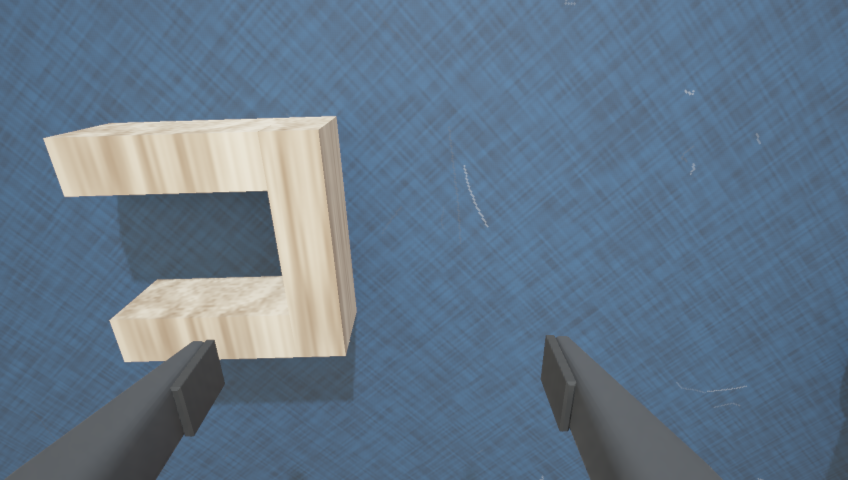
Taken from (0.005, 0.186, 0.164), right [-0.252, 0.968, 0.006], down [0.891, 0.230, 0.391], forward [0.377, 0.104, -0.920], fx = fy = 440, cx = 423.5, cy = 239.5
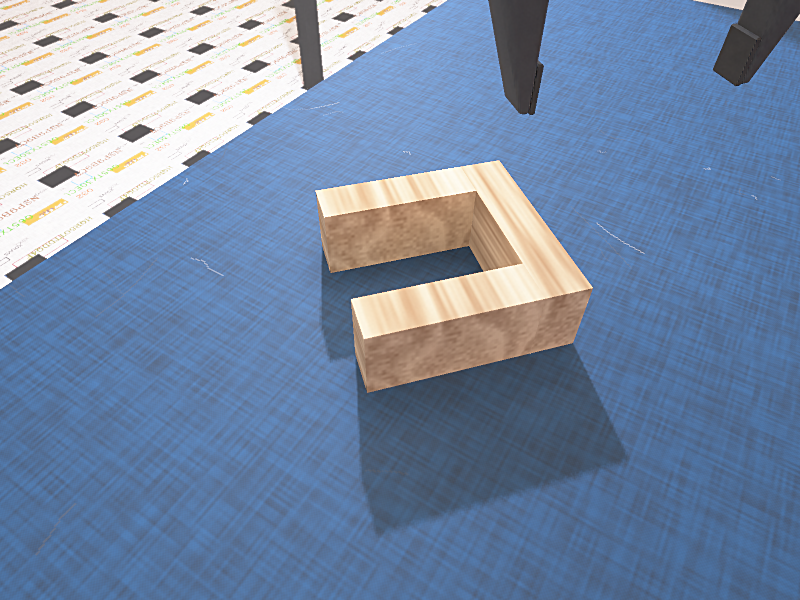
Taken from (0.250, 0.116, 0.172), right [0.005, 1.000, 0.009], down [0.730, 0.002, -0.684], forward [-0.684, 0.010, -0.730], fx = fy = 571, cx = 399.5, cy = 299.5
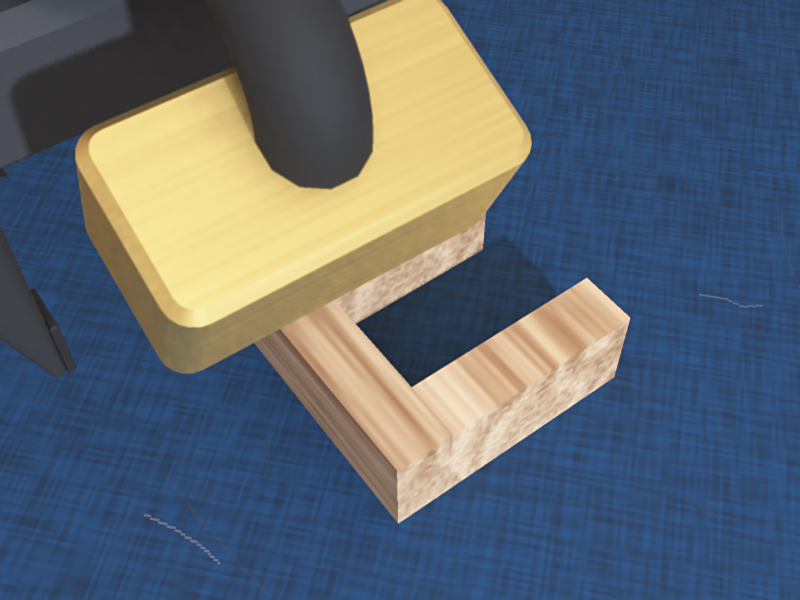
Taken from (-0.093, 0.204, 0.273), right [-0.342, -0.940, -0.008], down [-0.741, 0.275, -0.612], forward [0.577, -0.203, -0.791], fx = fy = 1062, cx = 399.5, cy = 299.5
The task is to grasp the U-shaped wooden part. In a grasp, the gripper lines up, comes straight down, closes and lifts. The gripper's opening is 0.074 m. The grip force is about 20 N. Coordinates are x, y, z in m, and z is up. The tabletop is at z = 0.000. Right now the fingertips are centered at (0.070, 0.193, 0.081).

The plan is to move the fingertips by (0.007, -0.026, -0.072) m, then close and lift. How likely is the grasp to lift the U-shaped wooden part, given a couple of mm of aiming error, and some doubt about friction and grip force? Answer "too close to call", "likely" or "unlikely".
likely

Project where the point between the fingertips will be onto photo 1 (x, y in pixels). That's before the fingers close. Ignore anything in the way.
(326, 239)

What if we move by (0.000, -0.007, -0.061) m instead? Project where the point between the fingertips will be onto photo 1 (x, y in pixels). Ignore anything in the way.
(376, 245)

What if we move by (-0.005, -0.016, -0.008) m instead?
(322, 305)

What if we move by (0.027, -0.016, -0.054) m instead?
(334, 313)

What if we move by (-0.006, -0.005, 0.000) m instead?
(365, 335)

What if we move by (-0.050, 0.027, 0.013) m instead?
(595, 203)

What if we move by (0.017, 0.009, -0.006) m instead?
(402, 403)

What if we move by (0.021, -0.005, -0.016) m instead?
(351, 377)
